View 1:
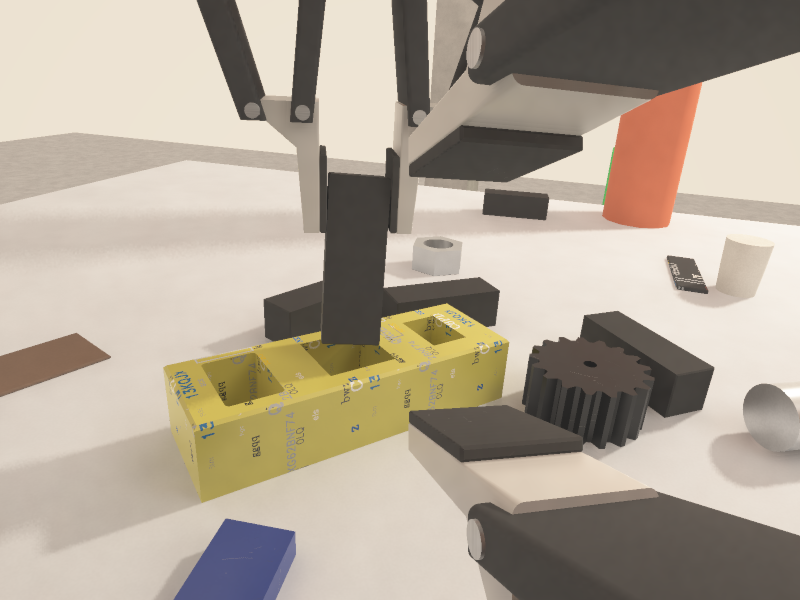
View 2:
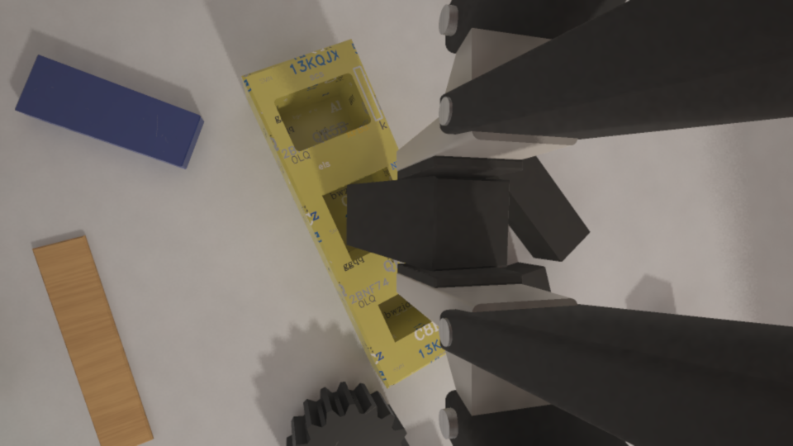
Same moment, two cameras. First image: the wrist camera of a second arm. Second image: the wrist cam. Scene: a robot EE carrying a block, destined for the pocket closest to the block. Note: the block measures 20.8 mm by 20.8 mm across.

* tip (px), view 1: (348, 336)
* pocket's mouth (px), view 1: (347, 351)
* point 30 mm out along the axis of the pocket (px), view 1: (348, 277)
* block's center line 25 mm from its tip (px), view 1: (352, 270)
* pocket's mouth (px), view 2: (369, 213)
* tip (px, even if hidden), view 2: (373, 214)
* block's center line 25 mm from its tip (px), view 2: (405, 217)
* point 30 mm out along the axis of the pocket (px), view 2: (391, 211)
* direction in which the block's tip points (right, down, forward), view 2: [-0.42, -0.05, 0.90]
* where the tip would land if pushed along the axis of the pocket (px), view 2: (370, 215)
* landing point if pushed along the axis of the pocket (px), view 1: (348, 351)
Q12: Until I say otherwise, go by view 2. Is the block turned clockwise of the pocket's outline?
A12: Yes.
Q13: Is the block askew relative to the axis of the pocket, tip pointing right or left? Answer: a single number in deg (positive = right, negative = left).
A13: -9
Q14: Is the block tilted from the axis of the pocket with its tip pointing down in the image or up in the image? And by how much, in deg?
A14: 3° up
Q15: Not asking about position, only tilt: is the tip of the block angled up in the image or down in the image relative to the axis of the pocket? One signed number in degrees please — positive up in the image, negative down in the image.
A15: 3
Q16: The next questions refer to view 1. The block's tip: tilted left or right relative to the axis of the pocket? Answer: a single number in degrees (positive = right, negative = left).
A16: -2
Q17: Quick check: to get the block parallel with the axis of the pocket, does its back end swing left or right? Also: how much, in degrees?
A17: 2° left
